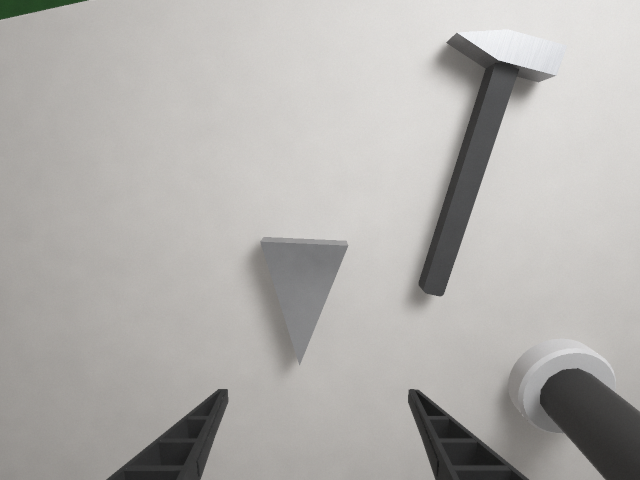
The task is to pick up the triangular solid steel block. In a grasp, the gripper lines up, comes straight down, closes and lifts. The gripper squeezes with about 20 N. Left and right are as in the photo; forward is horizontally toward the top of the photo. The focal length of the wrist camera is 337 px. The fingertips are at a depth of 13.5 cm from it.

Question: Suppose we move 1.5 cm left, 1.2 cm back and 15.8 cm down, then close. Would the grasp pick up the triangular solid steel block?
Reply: Yes

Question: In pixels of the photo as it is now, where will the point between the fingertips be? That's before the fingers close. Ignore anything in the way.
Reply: (300, 285)
